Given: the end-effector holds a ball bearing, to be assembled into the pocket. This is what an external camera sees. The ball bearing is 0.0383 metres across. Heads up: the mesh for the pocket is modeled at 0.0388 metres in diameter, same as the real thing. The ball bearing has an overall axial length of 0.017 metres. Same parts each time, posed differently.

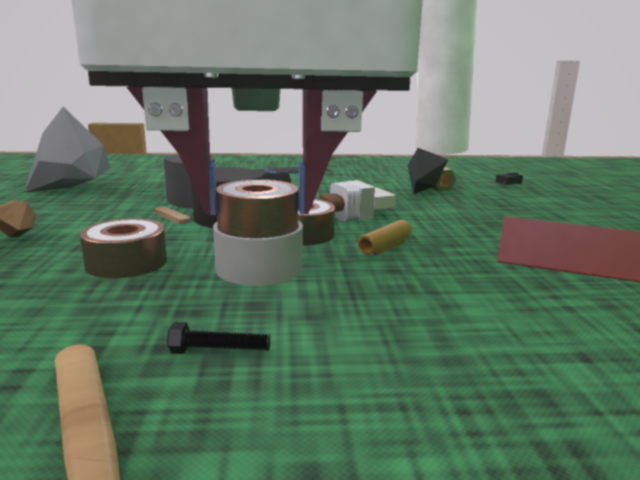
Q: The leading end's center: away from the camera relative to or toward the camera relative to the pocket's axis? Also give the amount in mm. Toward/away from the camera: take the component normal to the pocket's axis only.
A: 0.0 mm
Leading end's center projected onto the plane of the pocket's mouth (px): (258, 225)

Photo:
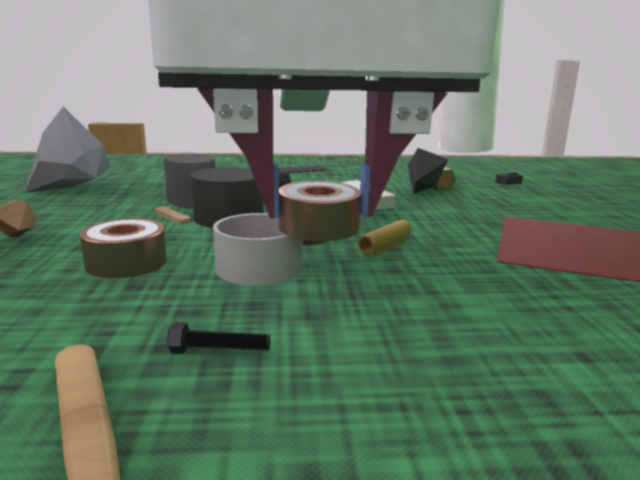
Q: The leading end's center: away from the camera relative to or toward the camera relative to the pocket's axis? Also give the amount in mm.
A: Toward, 4.7 mm
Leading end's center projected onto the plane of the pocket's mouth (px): (319, 228)

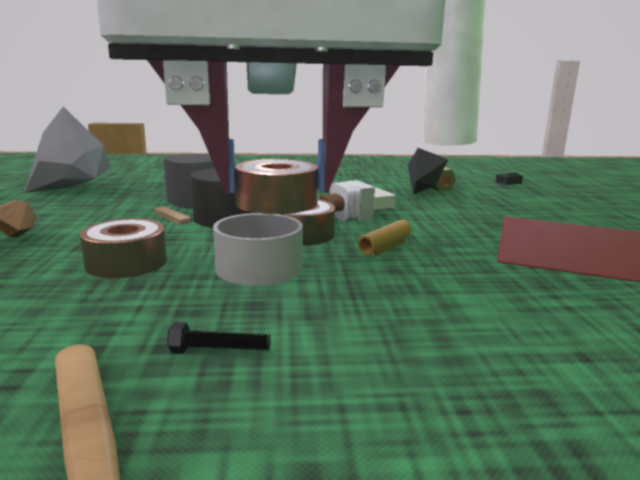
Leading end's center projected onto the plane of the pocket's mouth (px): (277, 225)
